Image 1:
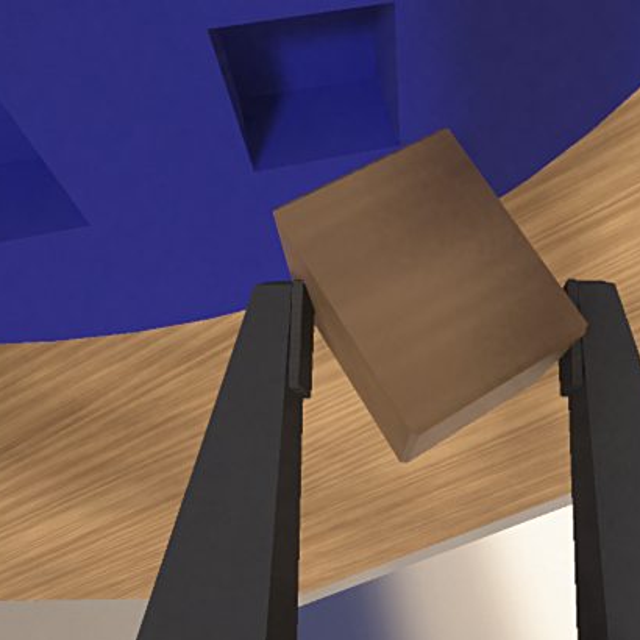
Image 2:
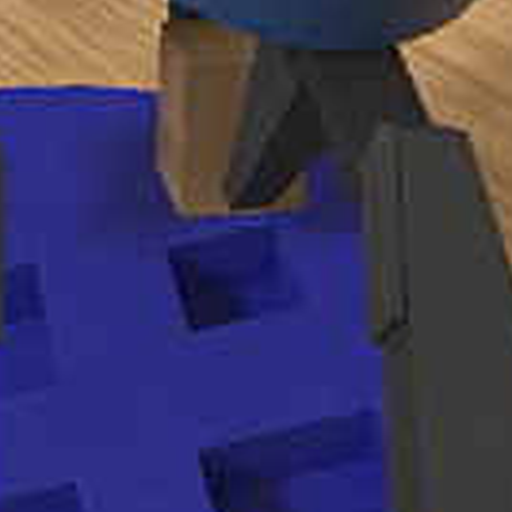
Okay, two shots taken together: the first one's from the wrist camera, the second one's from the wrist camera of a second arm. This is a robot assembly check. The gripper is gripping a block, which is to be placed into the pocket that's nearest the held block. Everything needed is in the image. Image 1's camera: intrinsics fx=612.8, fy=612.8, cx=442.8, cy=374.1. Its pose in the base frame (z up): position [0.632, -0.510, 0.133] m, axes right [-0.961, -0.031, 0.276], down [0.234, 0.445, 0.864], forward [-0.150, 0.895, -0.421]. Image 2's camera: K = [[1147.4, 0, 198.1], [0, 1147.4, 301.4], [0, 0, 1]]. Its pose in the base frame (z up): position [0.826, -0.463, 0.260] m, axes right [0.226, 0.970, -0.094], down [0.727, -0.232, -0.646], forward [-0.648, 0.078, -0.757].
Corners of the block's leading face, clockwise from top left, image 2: [160, 170], [266, 165], [297, 211], [183, 218]
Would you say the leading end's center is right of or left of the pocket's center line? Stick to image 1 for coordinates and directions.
Right
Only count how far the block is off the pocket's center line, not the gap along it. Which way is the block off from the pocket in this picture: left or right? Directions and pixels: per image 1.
right
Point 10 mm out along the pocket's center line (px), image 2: [230, 250]
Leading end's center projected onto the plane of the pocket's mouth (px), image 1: [327, 98]
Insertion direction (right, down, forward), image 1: [-0.28, -0.86, 0.42]
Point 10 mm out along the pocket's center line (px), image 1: [327, 132]
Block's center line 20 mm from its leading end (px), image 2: [230, 113]
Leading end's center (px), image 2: [226, 190]
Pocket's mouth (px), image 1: [317, 95]
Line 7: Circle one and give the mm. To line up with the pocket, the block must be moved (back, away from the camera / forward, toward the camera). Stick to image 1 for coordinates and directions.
Forward, toward the camera, 1 mm
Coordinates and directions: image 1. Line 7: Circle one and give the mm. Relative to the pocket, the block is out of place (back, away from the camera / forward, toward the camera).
Back, away from the camera, 1 mm
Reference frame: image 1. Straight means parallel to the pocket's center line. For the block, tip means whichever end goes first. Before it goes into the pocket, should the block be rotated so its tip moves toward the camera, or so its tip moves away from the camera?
It should be rotated so its tip moves away from the camera.
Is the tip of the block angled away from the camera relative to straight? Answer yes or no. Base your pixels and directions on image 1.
no
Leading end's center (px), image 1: [361, 216]
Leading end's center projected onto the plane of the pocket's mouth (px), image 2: [235, 270]
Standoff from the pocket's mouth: 30 mm
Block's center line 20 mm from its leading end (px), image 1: [424, 311]
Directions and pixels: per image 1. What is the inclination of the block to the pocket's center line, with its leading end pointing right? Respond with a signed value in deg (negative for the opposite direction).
-16
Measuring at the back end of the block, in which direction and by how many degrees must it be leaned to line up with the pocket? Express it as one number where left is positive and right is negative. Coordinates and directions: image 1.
+16°
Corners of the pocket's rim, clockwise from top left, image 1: [207, 29], [394, 1], [400, 145], [254, 172]
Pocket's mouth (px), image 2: [233, 276]
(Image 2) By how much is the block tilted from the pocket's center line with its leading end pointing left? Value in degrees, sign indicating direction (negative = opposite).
8
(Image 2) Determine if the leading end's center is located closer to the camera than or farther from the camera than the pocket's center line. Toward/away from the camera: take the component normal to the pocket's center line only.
Farther
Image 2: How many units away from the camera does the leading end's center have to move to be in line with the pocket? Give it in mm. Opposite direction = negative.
-2
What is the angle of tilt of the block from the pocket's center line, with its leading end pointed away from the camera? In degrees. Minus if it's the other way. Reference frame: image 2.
-19
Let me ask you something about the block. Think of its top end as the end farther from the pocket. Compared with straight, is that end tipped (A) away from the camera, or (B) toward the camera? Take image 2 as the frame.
A
